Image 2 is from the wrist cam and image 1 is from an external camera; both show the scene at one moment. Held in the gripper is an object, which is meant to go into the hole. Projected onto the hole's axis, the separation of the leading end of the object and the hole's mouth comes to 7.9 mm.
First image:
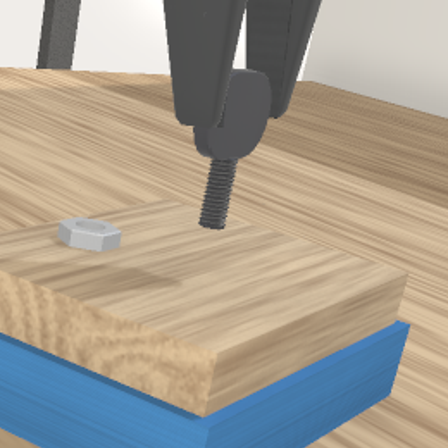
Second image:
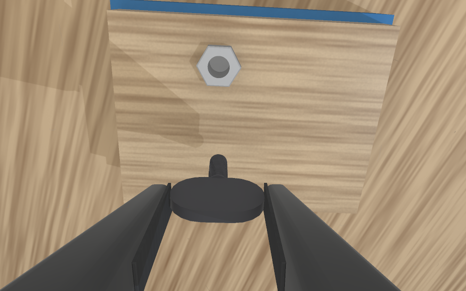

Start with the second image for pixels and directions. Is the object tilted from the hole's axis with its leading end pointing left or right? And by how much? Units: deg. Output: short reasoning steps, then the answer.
Leading end at (218, 161)
30 mm back along its center line: (217, 211)
If it were straight, that would be at (213, 213)
The difference has a component of 3.1 px right
At about 3.91 px/mm, that's 3.1 / 3.91 = 0.8 mm
Its rear end leans asin(0.8 / 30) = 2° that way, so its leading end points left
So: 2° left

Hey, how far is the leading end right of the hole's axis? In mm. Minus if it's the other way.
3.8

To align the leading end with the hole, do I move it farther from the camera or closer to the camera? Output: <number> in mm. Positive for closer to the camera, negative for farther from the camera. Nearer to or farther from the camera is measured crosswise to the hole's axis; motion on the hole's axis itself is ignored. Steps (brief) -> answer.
The second image: leading end at (218, 161), hole at (218, 67)
The first image: leading end at (211, 226), hole at (90, 225)
Let g be the gap along the axis, d the offset away from the second image's camera, and s the offset to the right in the second image
s ≈ 3.8 mm
In the second image it looks 30.4 mm out along the axis: 0.18 g + 0.98 d - 0.09 s = 30.4
In the first image it looks 3.7 mm out along the axis: 0.97 g - 0.16 d + 0.2 s = 3.7
Solving: g = 8.0 mm, d = 29.9 mm
So: 29.9
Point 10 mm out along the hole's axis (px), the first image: (97, 182)
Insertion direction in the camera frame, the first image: [-0.13, 0.89, 0.43]
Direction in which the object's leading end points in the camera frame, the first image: [-0.14, 0.91, 0.40]
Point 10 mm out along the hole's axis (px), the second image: (217, 73)
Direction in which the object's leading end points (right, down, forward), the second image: [-0.03, -0.38, 0.92]
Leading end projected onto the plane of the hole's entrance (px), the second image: (219, 152)
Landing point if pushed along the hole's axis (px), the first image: (204, 261)
